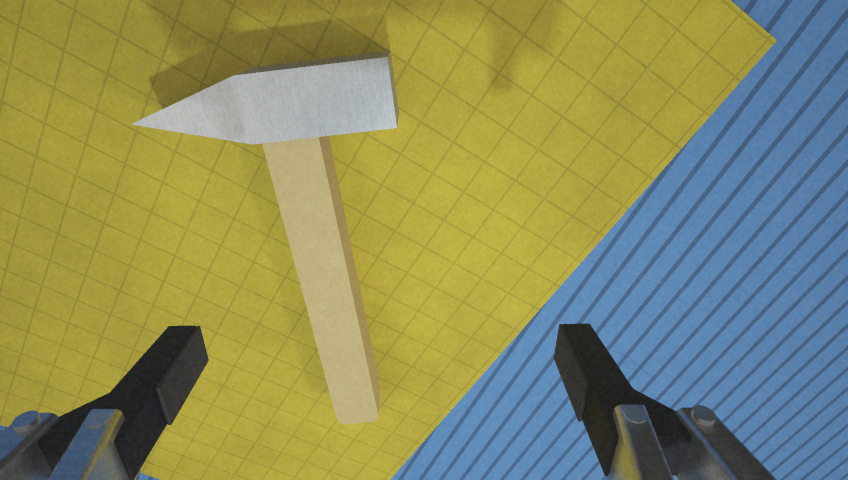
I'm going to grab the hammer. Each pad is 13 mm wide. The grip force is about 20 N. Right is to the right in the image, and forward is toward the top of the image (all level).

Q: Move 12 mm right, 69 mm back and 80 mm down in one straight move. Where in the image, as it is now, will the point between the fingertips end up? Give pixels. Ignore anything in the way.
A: (420, 348)

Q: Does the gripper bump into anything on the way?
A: No.

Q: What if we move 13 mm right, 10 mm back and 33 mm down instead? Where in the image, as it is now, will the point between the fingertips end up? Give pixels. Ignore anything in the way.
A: (424, 304)

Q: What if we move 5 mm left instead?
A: (364, 342)
